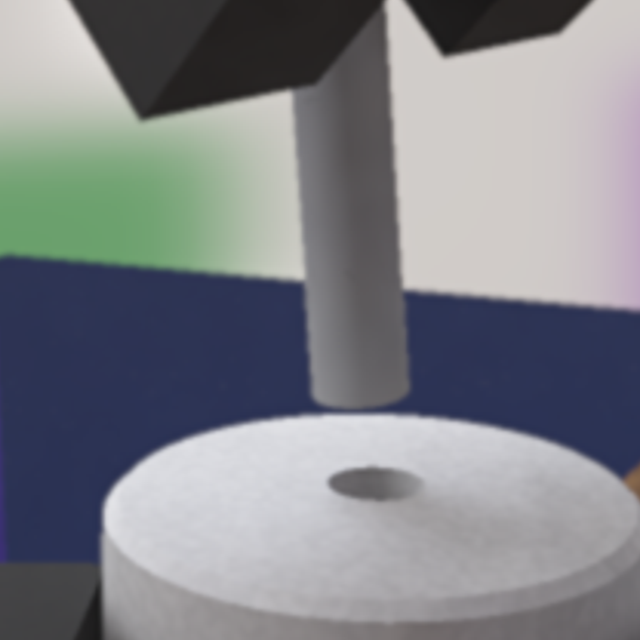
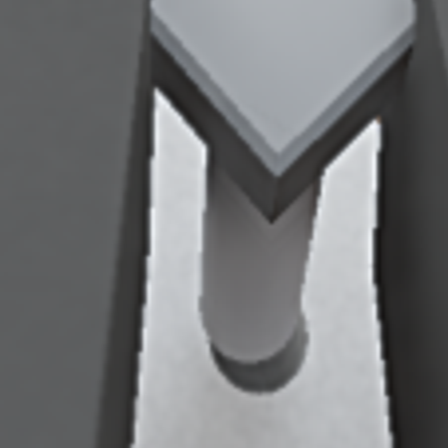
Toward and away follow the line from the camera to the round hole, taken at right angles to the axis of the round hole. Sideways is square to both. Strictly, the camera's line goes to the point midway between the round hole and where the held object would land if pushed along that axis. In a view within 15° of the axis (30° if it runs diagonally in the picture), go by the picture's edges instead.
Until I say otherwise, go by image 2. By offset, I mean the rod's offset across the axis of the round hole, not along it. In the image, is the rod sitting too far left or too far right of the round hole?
Left
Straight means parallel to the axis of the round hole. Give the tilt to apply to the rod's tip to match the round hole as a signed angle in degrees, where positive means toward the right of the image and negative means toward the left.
-6°
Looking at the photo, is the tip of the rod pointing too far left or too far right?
It's pointing too far right.
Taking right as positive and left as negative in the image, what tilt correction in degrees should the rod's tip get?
-6°
